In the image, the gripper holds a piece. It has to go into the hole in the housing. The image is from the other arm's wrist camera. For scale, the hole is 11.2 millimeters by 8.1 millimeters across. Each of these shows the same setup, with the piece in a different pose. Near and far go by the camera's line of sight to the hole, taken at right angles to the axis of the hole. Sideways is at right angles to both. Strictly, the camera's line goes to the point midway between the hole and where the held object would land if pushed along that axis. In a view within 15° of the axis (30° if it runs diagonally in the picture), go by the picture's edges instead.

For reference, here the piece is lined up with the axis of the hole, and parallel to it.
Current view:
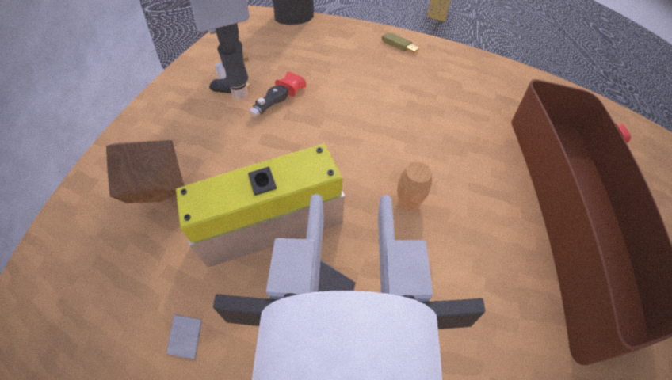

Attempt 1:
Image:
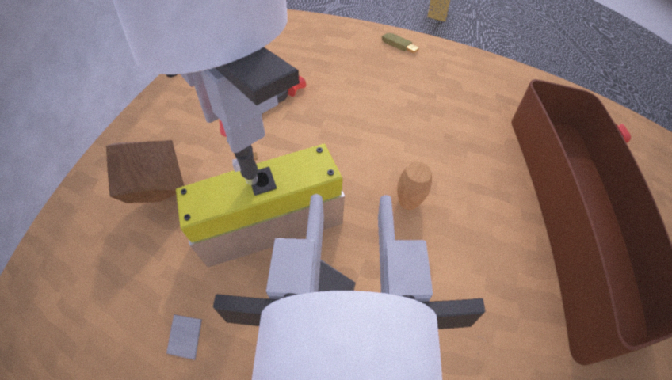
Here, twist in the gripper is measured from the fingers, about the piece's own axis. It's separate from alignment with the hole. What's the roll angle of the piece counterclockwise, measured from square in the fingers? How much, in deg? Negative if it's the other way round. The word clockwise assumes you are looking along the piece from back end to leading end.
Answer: -25
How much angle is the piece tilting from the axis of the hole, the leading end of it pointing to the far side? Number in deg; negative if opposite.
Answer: -1
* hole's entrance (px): x=261, y=179
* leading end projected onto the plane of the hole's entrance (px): x=252, y=181
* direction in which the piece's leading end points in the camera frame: [-0.01, 0.62, 0.79]
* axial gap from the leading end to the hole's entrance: 3.1 mm

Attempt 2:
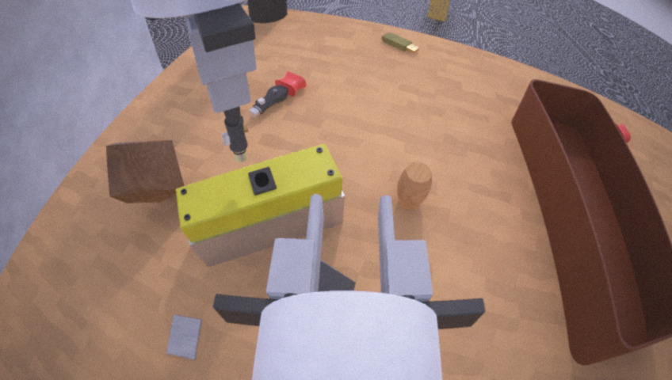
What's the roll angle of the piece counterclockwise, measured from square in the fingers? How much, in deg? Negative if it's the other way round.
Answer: -7
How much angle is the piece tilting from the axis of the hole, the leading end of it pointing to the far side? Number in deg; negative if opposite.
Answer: -12
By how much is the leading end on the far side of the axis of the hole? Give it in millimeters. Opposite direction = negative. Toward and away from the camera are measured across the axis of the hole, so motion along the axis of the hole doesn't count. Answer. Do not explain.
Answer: 6.1
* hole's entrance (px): x=261, y=179
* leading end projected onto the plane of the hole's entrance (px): x=246, y=175
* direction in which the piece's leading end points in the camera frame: [-0.01, 0.76, 0.65]
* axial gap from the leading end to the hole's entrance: 16.9 mm

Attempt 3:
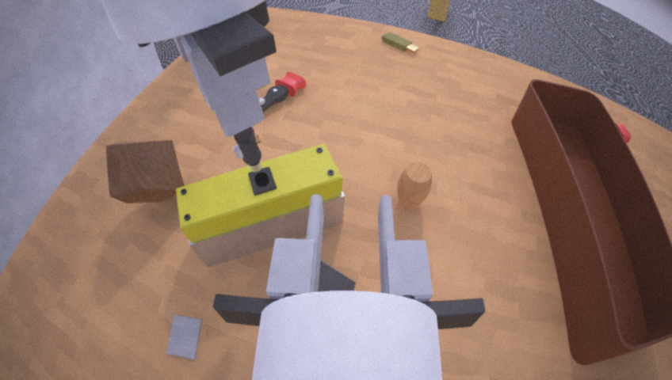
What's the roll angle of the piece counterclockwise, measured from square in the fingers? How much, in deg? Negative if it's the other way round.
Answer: -11
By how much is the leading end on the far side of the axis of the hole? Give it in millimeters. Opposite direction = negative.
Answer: -4.4
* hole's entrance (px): x=261, y=179
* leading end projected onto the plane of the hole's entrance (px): x=261, y=185
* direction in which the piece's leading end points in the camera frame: [0.05, 0.59, 0.81]
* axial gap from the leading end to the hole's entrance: 19.0 mm

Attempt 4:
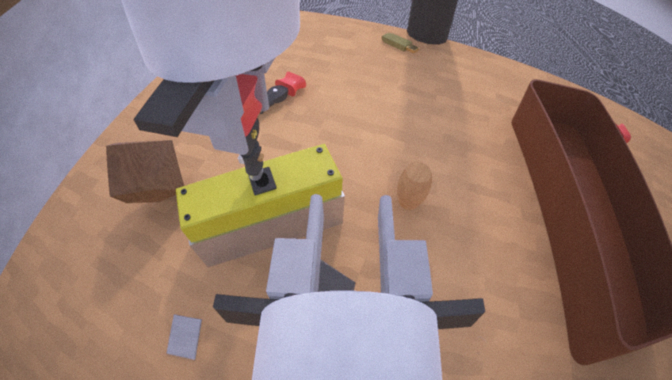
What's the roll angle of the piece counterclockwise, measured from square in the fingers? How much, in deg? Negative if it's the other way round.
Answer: 0
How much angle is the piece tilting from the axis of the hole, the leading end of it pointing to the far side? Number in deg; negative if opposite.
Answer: 4
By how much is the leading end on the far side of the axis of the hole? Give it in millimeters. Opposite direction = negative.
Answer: 3.6
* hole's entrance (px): x=261, y=179
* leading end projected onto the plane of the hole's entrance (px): x=257, y=175
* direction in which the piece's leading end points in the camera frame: [-0.04, 0.55, 0.83]
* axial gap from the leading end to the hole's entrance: 1.9 mm

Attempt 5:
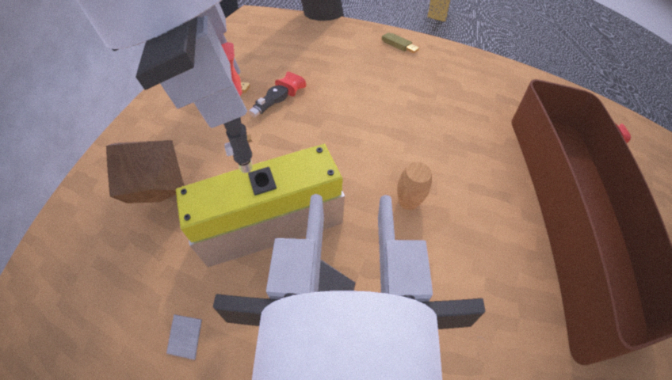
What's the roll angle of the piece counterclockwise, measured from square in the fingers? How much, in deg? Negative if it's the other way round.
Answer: 0
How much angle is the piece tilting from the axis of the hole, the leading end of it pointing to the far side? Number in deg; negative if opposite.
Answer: -10
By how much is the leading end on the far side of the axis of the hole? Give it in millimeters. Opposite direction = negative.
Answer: -4.3
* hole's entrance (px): x=261, y=179
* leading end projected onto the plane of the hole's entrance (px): x=252, y=188
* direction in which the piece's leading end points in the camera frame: [0.04, 0.72, 0.69]
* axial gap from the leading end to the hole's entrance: 19.6 mm
